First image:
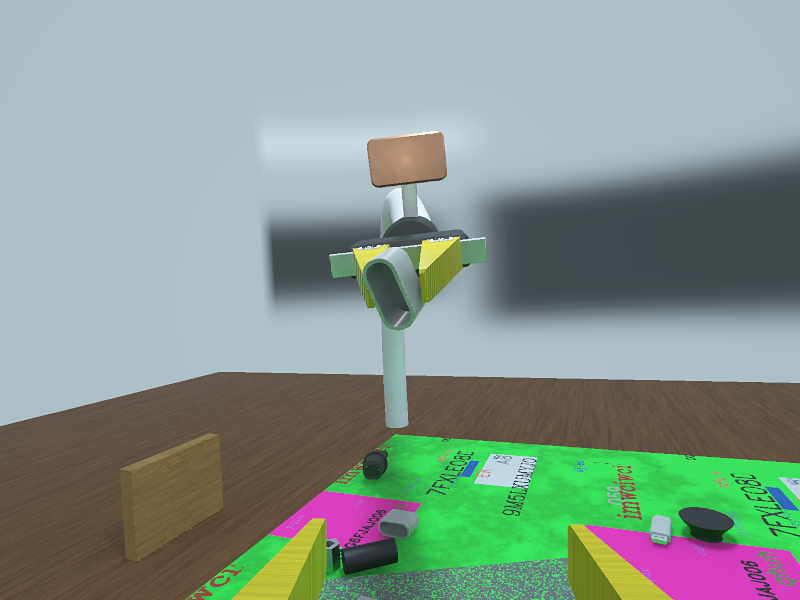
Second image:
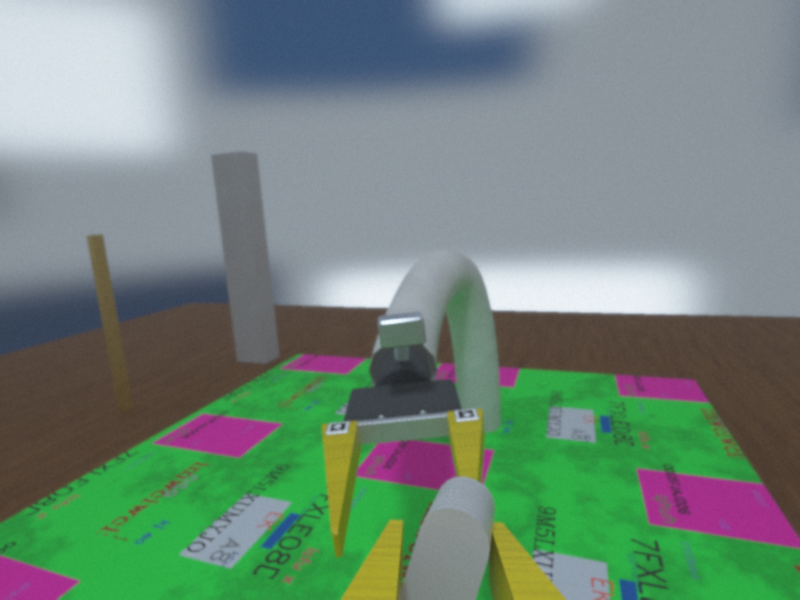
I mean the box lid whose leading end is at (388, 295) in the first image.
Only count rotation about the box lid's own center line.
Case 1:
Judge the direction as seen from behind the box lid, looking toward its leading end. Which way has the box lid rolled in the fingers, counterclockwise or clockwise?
Clockwise
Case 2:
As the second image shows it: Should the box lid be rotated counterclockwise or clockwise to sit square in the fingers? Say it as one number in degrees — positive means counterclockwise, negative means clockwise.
17.5
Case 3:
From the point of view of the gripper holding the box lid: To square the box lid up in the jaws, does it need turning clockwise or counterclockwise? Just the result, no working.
Counterclockwise
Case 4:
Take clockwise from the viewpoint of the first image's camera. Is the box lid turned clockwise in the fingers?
No
